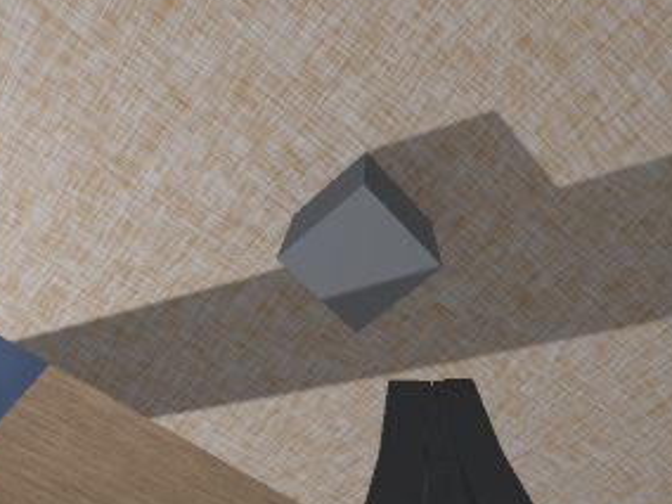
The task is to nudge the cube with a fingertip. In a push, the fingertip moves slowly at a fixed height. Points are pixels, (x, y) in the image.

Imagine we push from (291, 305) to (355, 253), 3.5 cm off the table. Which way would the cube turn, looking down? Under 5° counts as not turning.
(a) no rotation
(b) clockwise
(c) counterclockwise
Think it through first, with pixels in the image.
In the image, it goes mostly right.
The center of mass is at (361, 239). Projected to the push's height, it's at (360, 248).
The push's line passes through the center of mass.
Pushing right, through the center of mass, slides it with almost no turn.
Answer: a
